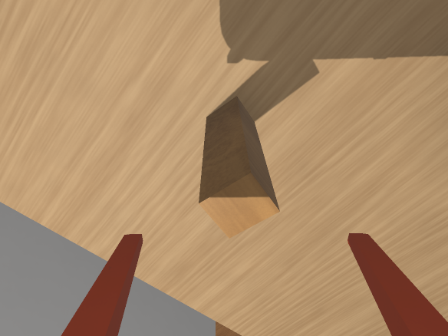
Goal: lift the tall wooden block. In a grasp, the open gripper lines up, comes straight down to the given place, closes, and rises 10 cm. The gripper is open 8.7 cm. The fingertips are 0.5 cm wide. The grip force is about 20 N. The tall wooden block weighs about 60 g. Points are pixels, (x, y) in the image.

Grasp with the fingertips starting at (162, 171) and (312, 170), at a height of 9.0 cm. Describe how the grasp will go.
It's held firmly, and lifts cleanly.
